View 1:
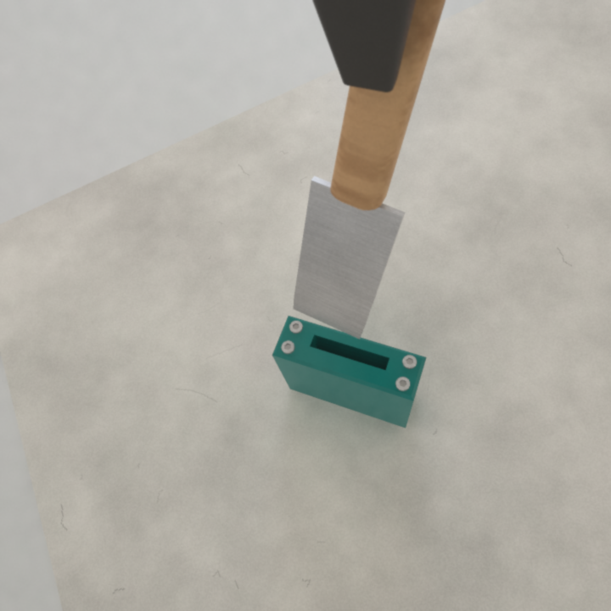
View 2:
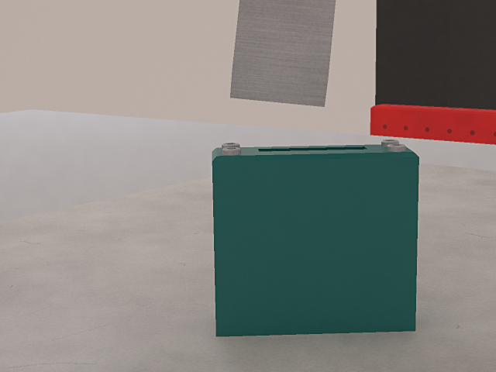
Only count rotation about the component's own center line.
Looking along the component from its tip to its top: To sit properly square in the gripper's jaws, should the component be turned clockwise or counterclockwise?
clockwise
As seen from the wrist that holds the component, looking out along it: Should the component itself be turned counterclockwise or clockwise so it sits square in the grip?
counterclockwise
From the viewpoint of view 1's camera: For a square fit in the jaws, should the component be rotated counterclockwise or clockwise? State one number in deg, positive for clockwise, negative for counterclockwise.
-6
